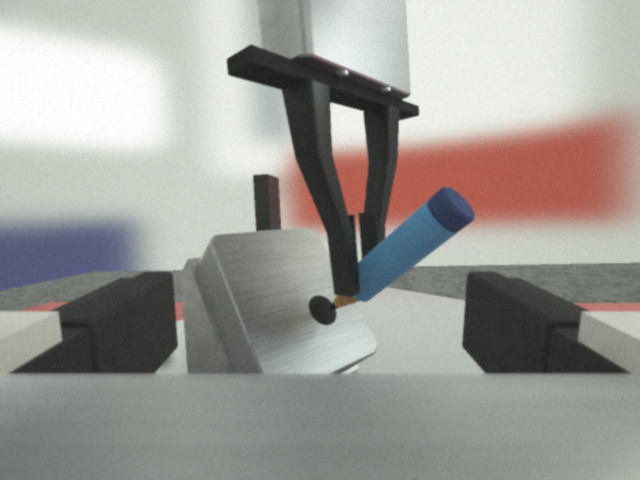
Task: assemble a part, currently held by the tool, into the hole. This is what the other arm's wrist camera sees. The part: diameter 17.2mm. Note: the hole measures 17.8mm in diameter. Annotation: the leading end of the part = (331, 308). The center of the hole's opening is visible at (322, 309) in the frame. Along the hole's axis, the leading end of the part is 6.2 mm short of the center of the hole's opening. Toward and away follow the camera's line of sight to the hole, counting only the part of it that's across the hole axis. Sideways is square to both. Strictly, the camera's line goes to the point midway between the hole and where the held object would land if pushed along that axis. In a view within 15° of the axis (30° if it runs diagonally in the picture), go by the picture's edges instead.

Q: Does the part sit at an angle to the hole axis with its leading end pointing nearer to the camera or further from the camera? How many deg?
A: nearer, 3 degrees
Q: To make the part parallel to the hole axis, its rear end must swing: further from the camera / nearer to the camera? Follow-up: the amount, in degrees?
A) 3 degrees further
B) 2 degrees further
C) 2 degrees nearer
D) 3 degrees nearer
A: D
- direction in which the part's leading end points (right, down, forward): [-0.55, 0.59, 0.59]
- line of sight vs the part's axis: 48 degrees
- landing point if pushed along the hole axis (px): (325, 313)
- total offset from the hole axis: 2.4 mm
